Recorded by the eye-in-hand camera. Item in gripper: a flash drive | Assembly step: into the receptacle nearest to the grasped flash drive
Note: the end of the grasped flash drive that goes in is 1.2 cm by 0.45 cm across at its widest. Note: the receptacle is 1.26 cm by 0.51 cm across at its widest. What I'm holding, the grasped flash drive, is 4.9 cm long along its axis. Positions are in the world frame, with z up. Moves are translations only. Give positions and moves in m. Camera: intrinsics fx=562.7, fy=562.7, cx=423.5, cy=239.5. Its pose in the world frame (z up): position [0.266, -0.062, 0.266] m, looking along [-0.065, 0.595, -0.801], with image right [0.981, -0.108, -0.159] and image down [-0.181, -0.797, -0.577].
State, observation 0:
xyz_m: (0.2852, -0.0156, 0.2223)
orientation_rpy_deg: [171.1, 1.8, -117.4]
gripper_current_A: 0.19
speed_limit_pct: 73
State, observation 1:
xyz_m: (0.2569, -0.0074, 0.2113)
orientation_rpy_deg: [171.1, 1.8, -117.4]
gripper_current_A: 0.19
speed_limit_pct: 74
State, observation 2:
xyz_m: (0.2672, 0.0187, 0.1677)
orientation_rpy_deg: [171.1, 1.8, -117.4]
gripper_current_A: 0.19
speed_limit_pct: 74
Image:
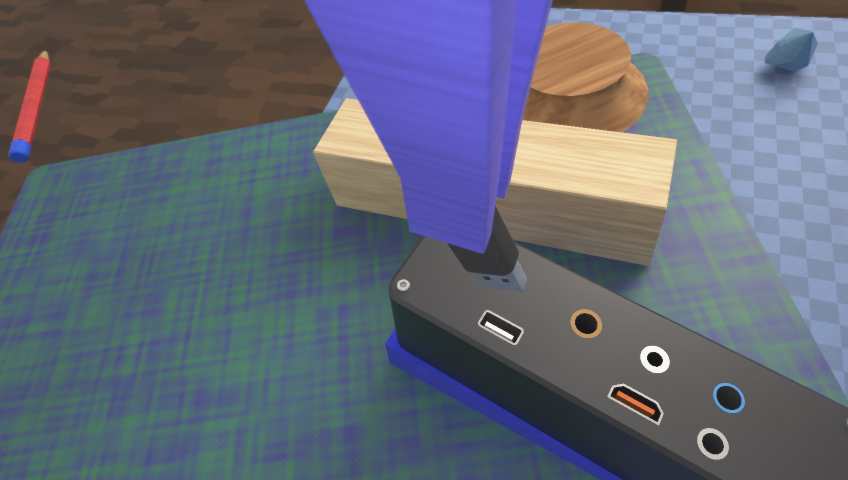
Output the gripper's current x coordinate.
0.2672

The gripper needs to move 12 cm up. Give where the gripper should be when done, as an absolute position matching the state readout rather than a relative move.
(0.2672, 0.0187, 0.2877)

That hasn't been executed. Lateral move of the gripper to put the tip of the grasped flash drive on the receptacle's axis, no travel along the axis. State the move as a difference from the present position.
(0.0013, -0.0014, -0.0003)
